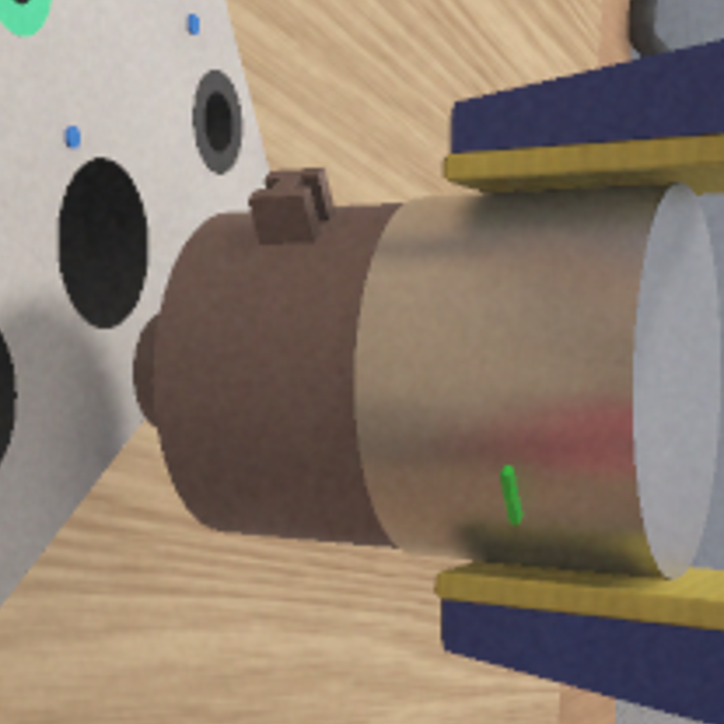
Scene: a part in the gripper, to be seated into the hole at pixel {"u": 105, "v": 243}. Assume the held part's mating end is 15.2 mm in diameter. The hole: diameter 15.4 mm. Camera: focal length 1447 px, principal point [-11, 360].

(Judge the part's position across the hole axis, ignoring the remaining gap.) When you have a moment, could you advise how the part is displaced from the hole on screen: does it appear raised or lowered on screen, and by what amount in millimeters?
Lowered, 11.3 mm
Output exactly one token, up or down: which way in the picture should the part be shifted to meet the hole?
up
